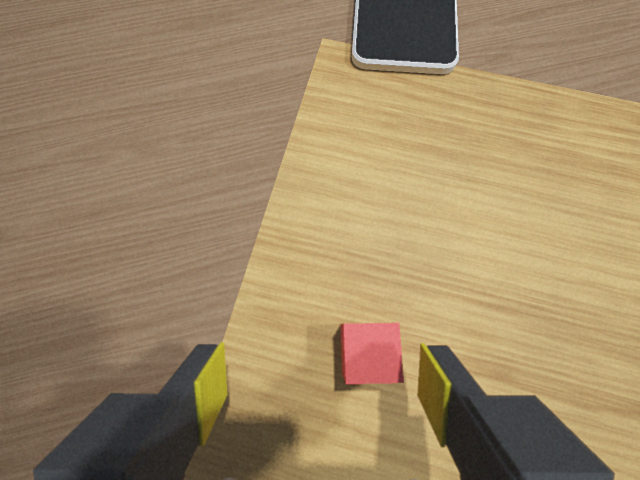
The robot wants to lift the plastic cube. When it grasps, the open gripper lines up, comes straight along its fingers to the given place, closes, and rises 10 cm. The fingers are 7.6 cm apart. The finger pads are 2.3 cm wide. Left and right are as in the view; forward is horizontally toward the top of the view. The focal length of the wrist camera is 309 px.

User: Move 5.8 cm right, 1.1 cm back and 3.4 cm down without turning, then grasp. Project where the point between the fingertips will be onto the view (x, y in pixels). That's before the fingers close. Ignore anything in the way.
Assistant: [439, 383]

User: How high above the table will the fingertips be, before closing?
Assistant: 0.7 cm

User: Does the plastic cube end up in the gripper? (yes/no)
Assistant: no

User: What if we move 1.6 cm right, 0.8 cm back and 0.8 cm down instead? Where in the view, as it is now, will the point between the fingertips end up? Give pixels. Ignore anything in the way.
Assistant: [360, 386]

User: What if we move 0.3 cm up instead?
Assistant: [322, 370]

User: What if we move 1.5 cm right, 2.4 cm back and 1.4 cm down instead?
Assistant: [359, 426]

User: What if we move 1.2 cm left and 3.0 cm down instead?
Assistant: [297, 361]

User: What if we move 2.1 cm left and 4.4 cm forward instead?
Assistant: [273, 260]
